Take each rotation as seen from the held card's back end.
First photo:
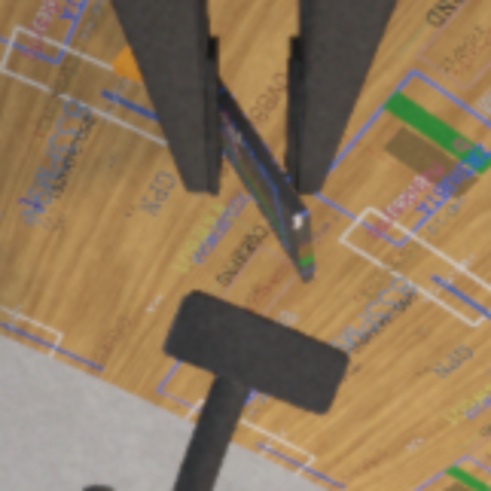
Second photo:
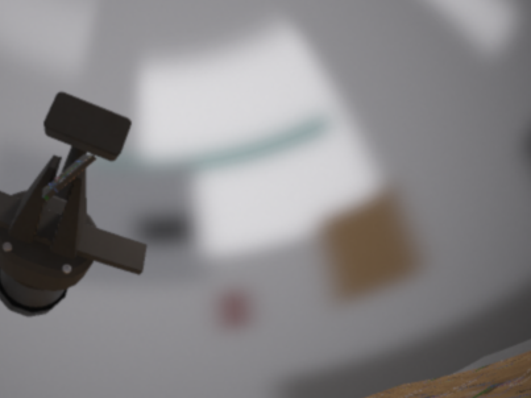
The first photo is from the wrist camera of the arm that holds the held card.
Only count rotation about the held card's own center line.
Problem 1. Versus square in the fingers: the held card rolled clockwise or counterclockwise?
counterclockwise
